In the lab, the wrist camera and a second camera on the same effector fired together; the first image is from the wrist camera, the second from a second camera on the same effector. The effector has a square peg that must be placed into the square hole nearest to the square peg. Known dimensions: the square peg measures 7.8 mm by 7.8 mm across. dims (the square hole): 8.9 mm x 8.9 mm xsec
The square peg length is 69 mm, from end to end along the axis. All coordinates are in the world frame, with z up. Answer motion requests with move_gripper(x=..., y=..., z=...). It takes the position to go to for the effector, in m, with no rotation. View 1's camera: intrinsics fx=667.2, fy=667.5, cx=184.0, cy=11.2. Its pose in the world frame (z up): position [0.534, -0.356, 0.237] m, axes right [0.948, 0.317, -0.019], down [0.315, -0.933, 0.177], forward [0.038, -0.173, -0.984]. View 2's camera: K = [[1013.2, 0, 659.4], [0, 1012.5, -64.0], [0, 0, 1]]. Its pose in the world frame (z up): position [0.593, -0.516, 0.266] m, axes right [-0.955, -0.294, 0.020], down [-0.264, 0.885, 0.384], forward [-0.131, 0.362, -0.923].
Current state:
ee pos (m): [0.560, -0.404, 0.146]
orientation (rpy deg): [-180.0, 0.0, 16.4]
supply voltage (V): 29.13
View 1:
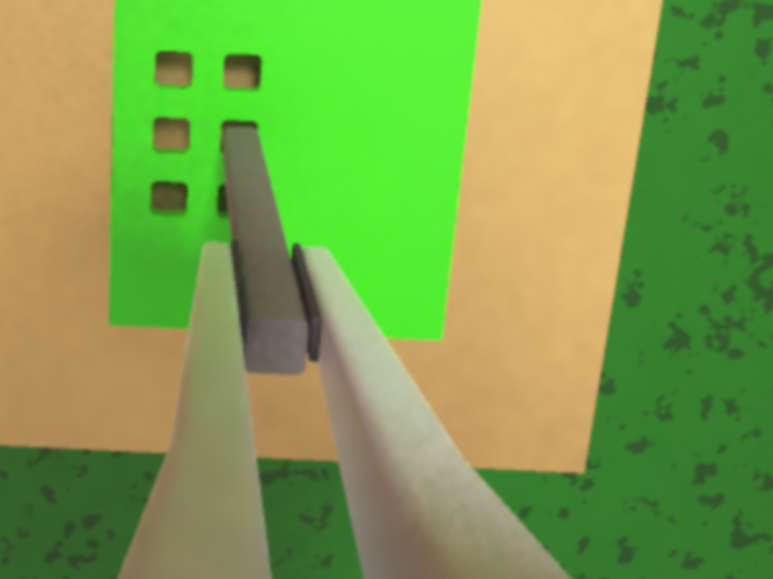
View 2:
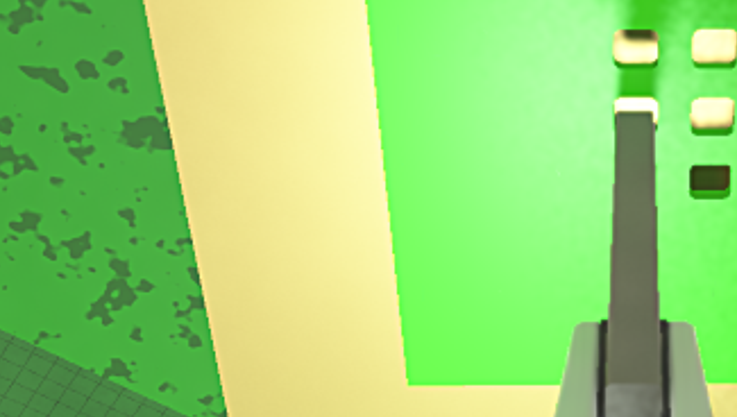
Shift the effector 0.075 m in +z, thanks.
move_gripper(x=0.560, y=-0.404, z=0.221)
